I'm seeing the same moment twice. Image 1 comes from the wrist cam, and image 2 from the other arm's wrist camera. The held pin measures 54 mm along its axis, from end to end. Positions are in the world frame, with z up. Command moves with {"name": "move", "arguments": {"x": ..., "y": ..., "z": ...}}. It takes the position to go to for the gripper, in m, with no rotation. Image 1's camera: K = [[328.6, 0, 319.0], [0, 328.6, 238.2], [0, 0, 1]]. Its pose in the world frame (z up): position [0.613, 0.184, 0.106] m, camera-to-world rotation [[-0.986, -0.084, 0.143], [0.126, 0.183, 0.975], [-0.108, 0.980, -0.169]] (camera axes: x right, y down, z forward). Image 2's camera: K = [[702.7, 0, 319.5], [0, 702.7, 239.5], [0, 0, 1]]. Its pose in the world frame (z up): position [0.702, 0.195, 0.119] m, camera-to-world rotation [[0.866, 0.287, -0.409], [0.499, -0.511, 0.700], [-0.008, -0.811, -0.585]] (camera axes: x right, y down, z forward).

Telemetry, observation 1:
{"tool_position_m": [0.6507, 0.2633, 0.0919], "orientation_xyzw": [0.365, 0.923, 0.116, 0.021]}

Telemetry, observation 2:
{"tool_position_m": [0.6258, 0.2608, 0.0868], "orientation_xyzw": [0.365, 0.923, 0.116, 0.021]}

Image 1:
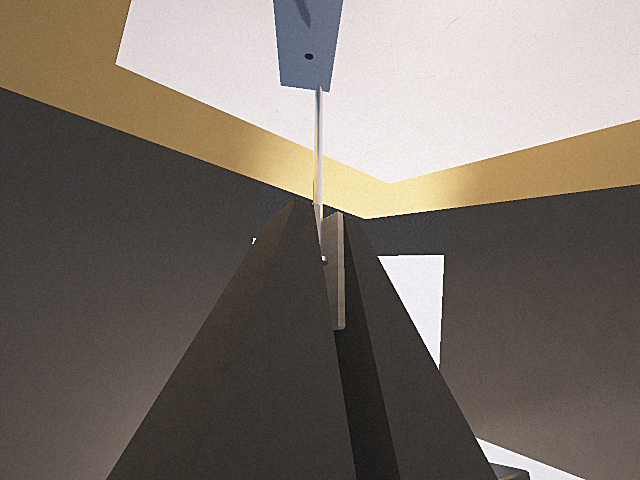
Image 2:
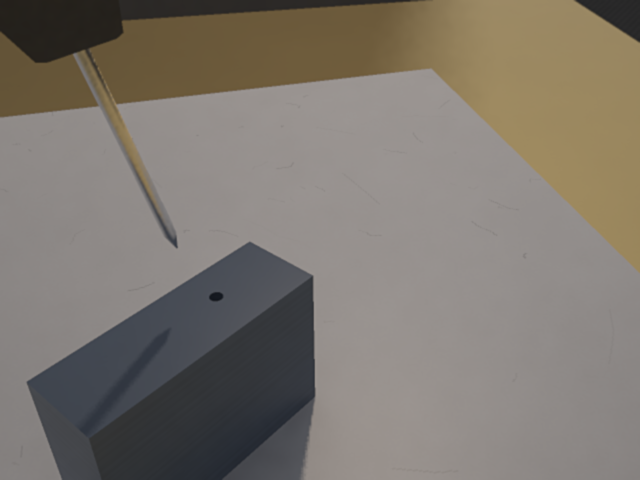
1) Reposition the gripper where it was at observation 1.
{"name": "move", "arguments": {"x": 0.6507, "y": 0.2633, "z": 0.0919}}
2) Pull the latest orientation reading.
[0.365, 0.923, 0.116, 0.021]
